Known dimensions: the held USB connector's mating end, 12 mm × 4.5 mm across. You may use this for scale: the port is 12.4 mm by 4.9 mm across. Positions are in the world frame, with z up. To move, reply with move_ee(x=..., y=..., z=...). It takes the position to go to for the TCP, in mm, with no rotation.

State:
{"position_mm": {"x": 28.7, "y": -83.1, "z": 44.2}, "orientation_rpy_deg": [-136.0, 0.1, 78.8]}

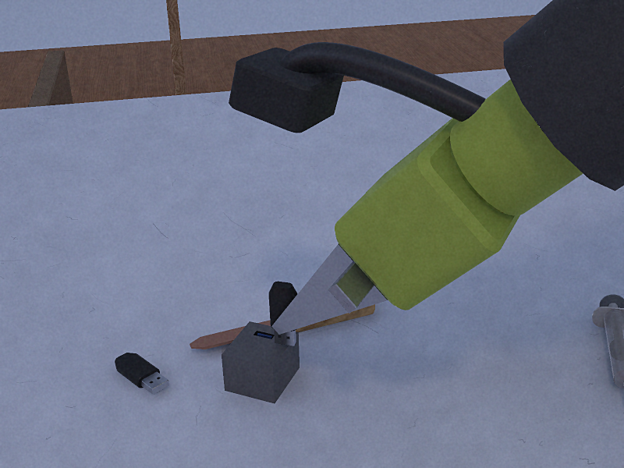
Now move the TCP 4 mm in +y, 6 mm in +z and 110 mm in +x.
move_ee(x=138.7, y=-79.1, z=50.2)
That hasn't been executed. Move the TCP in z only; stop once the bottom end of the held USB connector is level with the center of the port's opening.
move_ee(x=28.7, y=-83.1, z=41.5)
